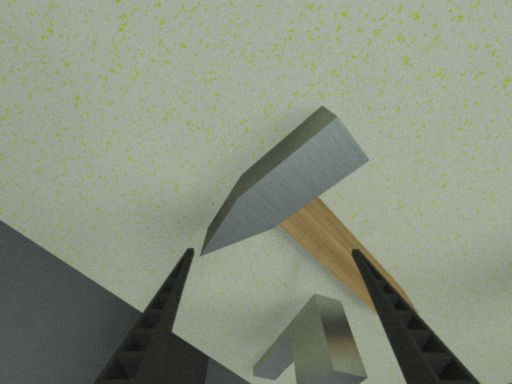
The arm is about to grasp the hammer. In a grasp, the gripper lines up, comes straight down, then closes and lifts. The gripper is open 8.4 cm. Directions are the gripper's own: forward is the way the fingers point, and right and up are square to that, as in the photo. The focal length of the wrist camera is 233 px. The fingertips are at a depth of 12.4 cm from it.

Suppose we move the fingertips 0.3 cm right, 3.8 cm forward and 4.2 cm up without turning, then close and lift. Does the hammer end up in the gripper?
No
